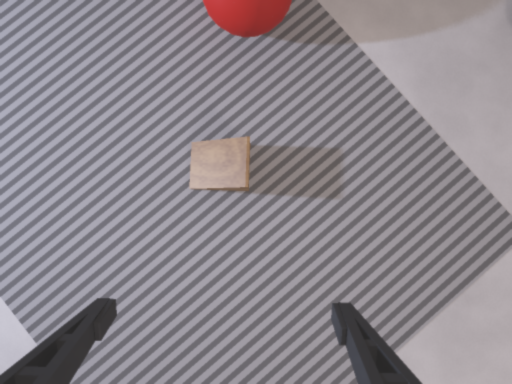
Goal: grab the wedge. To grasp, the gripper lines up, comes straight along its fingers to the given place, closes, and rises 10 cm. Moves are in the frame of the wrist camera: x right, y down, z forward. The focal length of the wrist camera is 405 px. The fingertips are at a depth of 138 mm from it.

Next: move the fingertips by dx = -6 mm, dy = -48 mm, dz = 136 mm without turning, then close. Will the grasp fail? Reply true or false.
true

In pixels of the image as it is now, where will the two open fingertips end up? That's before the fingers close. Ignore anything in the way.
(177, 178) and (285, 180)

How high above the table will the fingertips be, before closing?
28 mm

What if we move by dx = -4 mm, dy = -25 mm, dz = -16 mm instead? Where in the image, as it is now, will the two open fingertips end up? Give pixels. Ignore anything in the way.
(84, 238) and (327, 242)

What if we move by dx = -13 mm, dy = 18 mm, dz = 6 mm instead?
(87, 352) and (292, 356)

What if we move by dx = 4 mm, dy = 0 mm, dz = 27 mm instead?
(150, 287) and (329, 291)

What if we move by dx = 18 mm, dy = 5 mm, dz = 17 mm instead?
(180, 308) and (371, 311)

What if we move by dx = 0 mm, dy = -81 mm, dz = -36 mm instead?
(67, 25) and (358, 30)

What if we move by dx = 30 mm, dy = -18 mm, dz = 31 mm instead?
(213, 242) and (388, 245)

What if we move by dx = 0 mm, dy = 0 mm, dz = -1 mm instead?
(115, 307) and (331, 311)

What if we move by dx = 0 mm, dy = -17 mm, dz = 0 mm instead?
(117, 256) and (331, 260)
